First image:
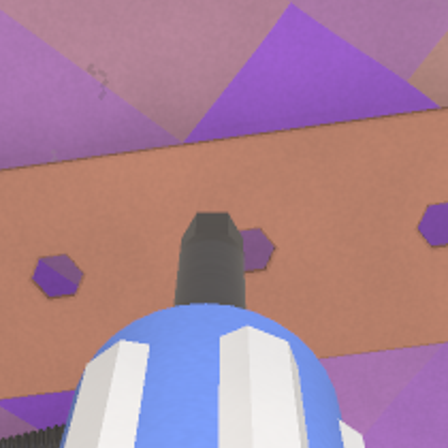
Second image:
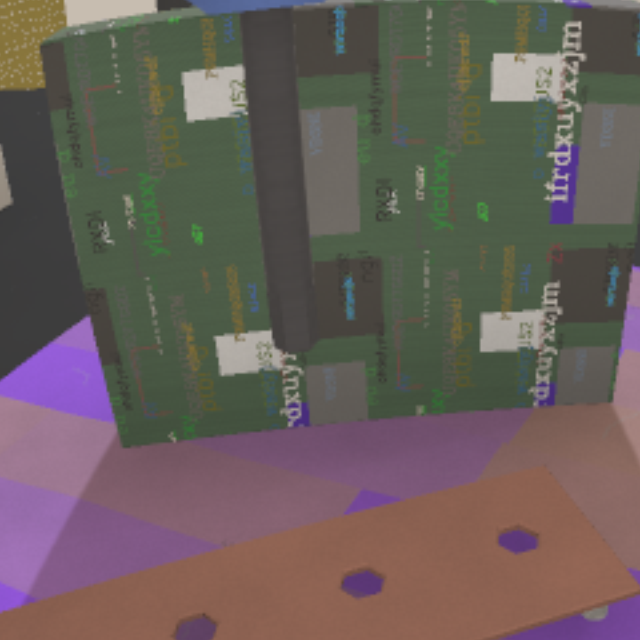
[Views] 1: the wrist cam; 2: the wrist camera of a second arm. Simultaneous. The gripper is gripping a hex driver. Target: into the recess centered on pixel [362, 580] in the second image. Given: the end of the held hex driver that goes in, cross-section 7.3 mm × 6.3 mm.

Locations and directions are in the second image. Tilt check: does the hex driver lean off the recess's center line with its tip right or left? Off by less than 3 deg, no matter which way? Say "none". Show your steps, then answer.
Tip at [297, 345]
50 mm back along its center line: [266, 21]
If it were straight, that would be at [273, 24]
The difference has a component of 8.2 px left
At about 7.6 px/mm, that's 8.2 / 7.6 = 1.1 mm
Its back end leans asin(1.1 / 50) = 1° that way, so its tip points right
Final answer: none
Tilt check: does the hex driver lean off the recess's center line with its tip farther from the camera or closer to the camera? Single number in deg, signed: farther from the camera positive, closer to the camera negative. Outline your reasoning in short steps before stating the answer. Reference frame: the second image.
If it were straight, the hex driver would be seen about 61° from end-on
It's seen about 67° from end-on
Its back end leans 67 - 61 = 6° farther from the camera, so its tip points closer to the camera
Final answer: -6
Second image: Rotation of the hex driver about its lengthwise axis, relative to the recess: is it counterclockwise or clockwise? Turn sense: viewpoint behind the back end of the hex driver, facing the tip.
Clockwise
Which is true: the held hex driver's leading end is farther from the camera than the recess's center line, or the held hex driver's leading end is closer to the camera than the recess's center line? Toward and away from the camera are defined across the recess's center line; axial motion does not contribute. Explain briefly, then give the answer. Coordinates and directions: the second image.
The second image: tip at [297, 345], recess at [362, 580]
The first image: tip at [212, 237], recess at [248, 252]
Let g be the gap along the axis, d the offset away from the second image's camera, and s the offset to the right in the second image
s ≈ -7.0 mm
In the second image it looks 37.1 mm out along the axis: 0.72 g + 0.7 d + 0.02 s = 37.1
In the first image it looks -2.2 mm out along the axis: 0.38 g - 0.91 d + 0.16 s = -2.2
Solving: g = 36.0 mm, d = 16.2 mm
Final answer: Farther
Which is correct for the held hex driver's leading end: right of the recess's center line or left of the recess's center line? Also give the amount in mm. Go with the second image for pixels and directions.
Left, 7.0 mm
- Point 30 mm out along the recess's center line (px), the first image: [255, 342]
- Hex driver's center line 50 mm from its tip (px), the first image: [206, 406]
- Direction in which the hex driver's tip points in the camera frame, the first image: [0.02, -0.33, 0.94]
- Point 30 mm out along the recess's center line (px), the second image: [351, 432]
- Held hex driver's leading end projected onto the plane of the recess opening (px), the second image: [315, 521]
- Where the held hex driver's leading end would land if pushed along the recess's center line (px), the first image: [211, 143]
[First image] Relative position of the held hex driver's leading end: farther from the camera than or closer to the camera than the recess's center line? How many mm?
Closer, 17.2 mm
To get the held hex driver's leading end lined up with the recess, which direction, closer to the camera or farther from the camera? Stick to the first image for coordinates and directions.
Farther
